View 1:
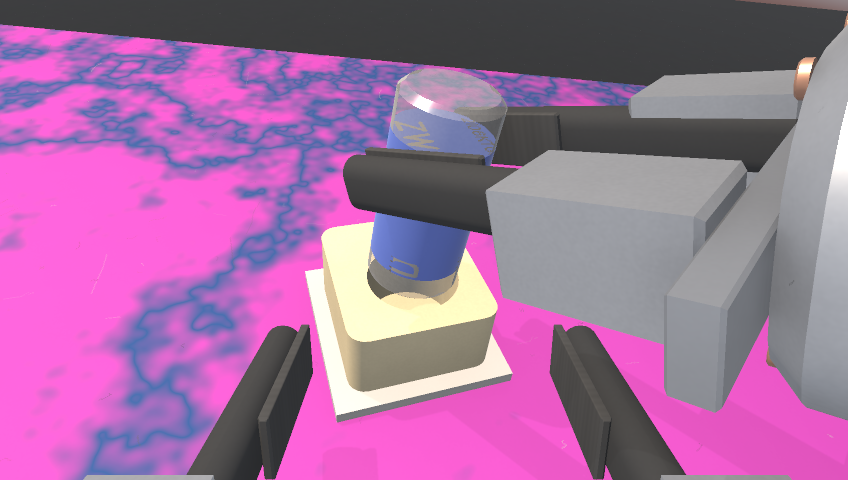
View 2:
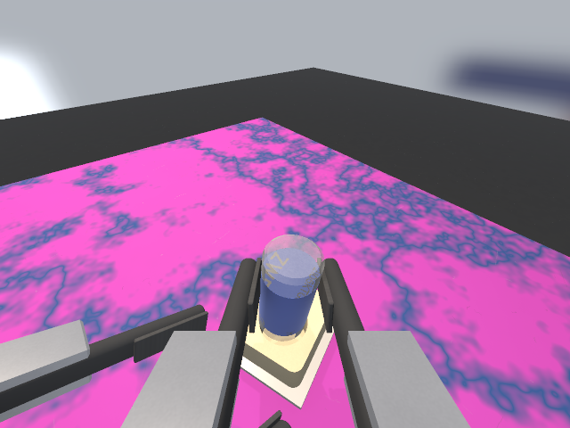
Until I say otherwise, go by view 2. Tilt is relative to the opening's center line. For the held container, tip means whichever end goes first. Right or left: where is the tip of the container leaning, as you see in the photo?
left

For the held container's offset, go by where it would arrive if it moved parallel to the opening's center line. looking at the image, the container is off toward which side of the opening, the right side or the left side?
the left side

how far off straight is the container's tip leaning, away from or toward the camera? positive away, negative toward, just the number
+3°

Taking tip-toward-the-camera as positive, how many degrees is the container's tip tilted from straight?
-3 degrees

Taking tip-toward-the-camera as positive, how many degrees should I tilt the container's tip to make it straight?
3 degrees
